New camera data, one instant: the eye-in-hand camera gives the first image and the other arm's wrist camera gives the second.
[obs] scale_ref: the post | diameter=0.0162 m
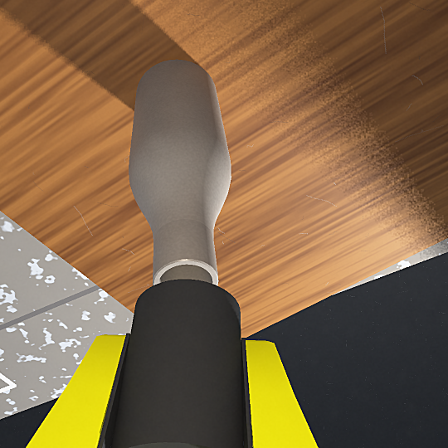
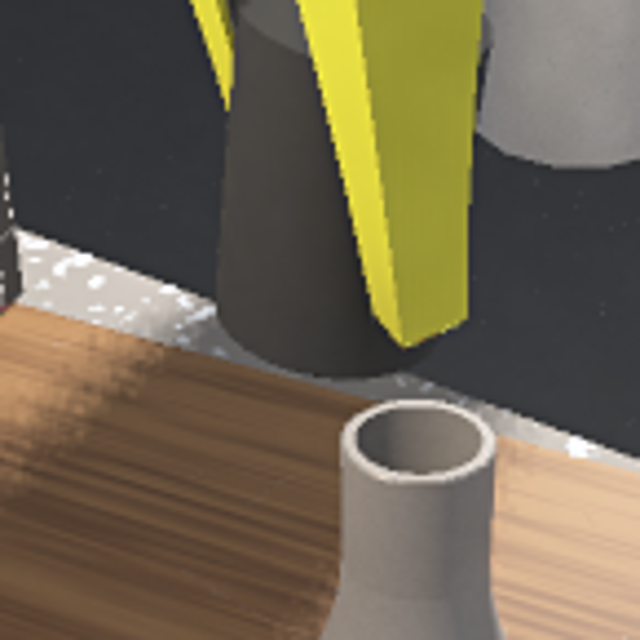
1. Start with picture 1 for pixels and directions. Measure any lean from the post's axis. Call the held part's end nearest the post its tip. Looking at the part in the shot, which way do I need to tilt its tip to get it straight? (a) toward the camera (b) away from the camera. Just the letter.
b
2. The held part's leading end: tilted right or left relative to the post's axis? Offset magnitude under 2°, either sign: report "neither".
Right
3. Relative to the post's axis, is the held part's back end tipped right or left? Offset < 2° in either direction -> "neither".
Left
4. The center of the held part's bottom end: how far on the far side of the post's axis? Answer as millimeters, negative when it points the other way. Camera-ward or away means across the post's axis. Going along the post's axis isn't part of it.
-10.1
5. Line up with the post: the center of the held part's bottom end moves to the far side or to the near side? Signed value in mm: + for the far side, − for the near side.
10.1
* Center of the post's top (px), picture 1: (185, 283)
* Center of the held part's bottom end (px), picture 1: (187, 310)
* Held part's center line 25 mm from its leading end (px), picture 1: (178, 443)
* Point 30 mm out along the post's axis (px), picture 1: (191, 403)
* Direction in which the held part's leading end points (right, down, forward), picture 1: [0.02, -0.62, 0.78]
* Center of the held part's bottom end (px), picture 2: (328, 316)
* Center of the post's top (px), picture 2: (418, 439)
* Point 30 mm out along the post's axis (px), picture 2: (425, 156)
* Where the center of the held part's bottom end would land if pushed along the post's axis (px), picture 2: (331, 463)
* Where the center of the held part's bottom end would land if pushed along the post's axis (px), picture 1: (185, 253)
